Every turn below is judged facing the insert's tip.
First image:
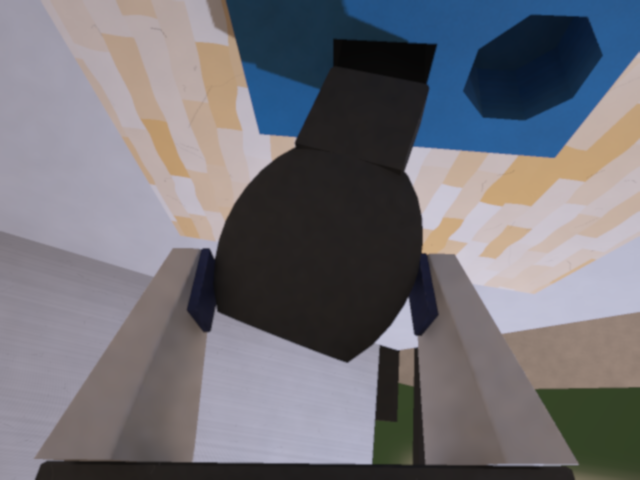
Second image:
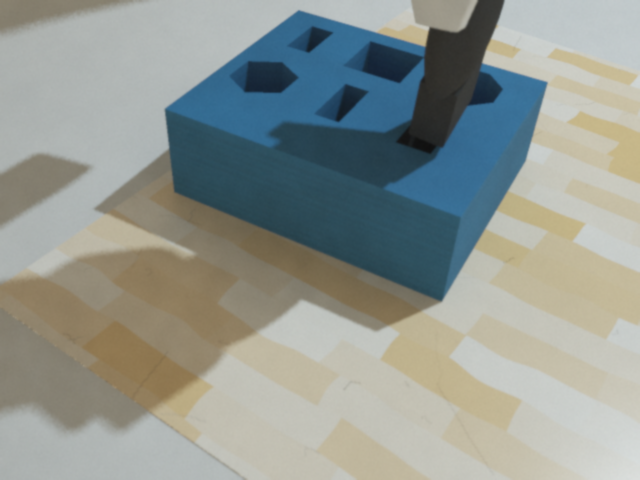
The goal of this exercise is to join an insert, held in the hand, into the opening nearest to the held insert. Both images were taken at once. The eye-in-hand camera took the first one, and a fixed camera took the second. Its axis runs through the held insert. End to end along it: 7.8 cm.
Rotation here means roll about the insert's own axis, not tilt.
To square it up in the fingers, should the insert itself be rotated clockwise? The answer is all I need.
No
